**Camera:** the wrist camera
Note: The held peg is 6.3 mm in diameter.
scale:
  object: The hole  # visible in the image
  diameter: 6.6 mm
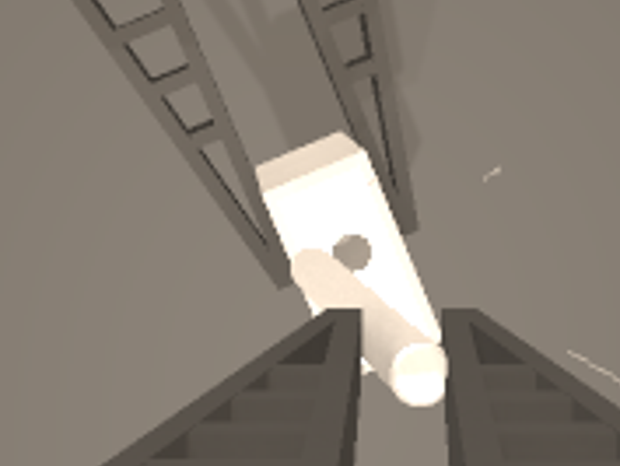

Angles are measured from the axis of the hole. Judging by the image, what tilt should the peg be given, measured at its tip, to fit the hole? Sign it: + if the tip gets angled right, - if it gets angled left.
5.4°
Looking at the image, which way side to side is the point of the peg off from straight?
Left
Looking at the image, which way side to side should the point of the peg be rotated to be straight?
Right
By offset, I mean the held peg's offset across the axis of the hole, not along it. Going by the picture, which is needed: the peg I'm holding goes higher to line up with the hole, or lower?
lower
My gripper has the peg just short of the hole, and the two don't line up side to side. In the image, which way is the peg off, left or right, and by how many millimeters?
Left, 8.0 mm
